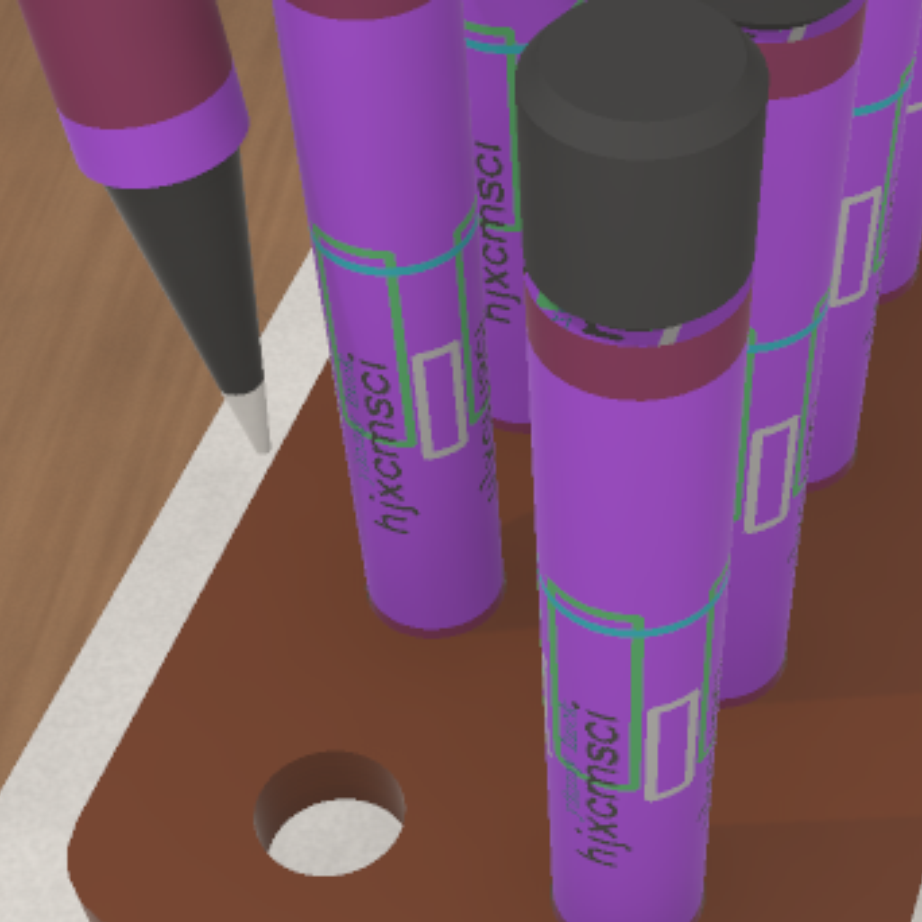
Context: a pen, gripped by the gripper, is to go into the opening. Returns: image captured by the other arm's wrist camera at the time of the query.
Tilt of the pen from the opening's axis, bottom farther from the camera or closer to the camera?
Closer

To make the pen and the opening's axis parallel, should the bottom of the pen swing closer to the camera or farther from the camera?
Farther

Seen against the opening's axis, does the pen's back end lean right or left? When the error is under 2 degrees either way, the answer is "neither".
Left

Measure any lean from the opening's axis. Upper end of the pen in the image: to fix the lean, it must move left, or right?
right

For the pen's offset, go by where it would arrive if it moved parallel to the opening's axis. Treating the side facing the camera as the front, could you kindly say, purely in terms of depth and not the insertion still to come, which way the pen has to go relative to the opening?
Toward the front

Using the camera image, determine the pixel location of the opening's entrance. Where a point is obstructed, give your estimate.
(329, 812)

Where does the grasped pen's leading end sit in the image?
(263, 449)

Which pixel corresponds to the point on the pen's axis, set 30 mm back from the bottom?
(127, 29)

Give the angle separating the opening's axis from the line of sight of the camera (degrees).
35 degrees

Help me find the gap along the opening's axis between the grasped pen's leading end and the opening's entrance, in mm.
17 mm

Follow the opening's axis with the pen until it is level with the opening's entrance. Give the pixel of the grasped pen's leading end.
(298, 613)

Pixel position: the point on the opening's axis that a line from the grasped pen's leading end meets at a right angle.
(295, 661)

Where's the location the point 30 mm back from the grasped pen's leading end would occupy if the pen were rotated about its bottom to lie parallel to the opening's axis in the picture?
(178, 55)
